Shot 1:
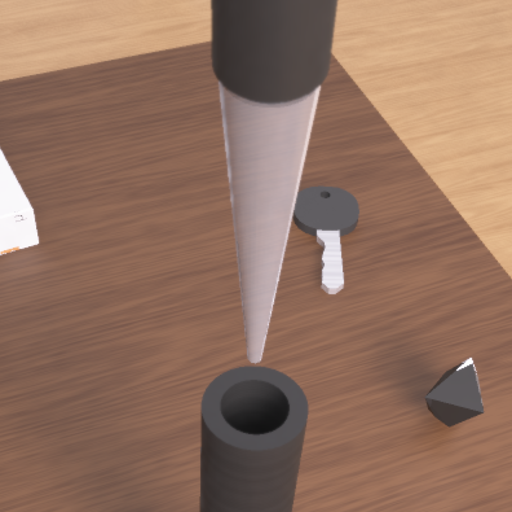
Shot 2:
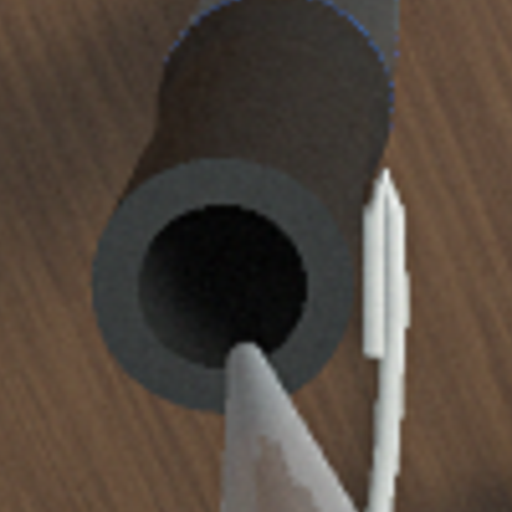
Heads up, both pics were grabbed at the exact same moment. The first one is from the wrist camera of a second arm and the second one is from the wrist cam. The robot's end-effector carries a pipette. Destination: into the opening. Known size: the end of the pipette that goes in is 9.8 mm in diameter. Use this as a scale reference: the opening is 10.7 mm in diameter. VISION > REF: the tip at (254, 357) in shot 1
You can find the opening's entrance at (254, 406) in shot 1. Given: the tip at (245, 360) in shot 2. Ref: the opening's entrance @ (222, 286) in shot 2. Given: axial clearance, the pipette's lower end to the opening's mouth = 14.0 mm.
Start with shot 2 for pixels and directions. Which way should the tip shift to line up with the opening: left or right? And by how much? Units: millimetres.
Left, 2.5 mm
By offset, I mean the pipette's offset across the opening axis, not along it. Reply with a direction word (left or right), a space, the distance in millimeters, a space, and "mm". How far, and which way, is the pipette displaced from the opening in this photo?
right 2.5 mm
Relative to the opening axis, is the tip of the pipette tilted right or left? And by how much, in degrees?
Left, 8°
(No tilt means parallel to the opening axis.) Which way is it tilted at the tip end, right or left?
left
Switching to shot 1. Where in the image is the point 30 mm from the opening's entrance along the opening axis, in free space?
(268, 259)
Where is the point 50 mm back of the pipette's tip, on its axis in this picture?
(271, 51)
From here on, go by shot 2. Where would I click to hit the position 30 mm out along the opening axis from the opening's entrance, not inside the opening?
(179, 431)
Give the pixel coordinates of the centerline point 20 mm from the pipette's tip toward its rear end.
(274, 476)
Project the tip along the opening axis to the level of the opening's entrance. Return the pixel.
(259, 298)
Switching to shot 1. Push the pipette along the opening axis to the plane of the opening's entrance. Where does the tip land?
(249, 418)
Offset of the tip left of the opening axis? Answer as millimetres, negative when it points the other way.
0.7
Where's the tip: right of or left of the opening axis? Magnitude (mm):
Left, 0.7 mm
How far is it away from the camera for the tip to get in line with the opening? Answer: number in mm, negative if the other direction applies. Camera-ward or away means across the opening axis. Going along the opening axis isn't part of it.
2.4
